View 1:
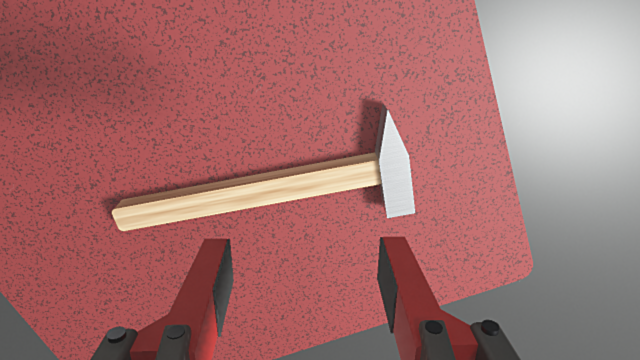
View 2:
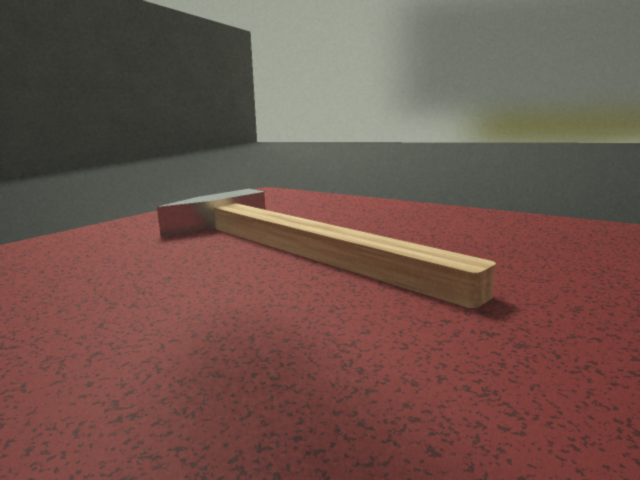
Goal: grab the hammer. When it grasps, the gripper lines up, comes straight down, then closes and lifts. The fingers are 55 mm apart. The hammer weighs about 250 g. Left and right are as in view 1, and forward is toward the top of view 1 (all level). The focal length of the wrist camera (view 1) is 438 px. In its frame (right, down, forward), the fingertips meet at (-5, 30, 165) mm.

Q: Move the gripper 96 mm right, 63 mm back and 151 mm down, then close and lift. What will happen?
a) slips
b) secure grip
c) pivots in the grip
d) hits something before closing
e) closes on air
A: d

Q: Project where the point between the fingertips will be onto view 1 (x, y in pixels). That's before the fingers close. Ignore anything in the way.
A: (433, 212)

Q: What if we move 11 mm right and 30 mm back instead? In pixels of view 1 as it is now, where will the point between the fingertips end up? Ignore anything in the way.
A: (333, 321)

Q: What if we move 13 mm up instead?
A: (305, 279)

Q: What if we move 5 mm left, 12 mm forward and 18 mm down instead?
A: (292, 208)

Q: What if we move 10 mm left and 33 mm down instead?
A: (281, 217)

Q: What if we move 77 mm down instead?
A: (305, 177)

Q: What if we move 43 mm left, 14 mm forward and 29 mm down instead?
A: (201, 194)

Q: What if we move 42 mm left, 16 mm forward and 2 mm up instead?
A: (187, 227)
